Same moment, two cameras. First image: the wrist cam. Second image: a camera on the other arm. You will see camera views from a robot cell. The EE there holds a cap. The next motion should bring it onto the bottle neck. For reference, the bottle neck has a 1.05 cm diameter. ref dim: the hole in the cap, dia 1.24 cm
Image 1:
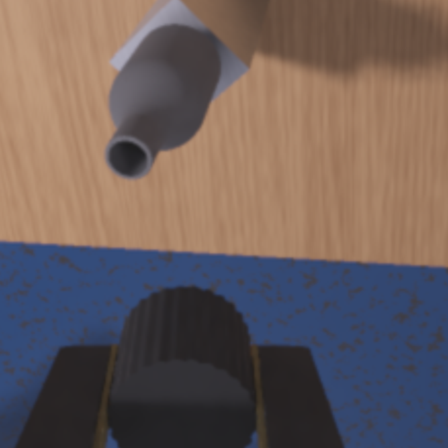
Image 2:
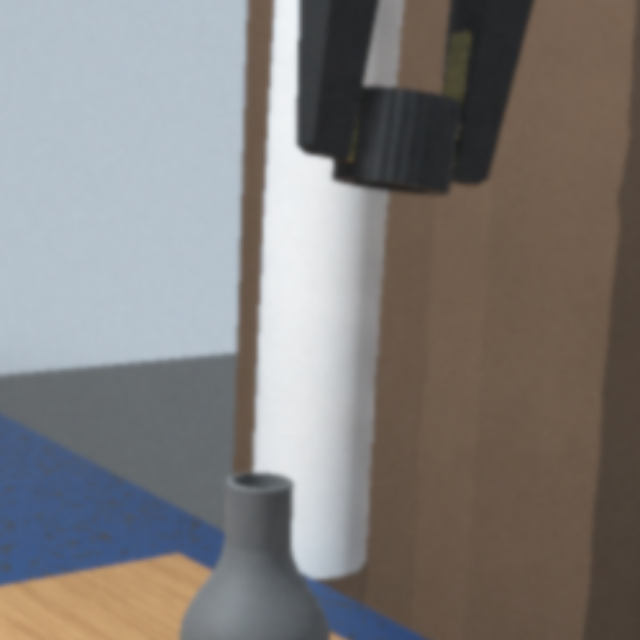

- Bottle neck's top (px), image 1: [128, 158]
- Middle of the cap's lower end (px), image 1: [185, 340]
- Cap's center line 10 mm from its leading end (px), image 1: [183, 395]
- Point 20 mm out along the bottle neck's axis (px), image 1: [97, 216]
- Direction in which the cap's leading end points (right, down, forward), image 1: [0.02, -0.32, 0.95]
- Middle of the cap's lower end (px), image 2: [389, 186]
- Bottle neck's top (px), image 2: [260, 480]
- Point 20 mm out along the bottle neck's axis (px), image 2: [264, 353]
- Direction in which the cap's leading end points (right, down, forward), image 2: [-0.13, 0.99, 0.06]
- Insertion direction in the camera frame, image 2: [-0.03, 0.97, 0.23]
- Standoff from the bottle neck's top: 45 mm
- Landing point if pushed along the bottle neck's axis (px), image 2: [375, 466]
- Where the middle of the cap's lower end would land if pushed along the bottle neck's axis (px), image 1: [230, 171]
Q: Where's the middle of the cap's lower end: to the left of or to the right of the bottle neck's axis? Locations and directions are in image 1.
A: Right
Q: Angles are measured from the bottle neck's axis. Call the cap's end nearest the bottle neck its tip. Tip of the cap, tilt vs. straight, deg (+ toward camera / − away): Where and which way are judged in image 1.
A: -9°
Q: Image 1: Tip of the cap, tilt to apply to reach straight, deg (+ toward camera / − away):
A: 9°
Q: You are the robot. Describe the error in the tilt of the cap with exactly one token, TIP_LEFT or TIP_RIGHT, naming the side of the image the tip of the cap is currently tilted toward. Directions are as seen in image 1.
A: TIP_LEFT
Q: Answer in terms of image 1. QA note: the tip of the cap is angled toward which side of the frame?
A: Left
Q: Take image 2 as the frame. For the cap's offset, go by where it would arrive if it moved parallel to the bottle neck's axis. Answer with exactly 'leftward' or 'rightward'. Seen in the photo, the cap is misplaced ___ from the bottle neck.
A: rightward
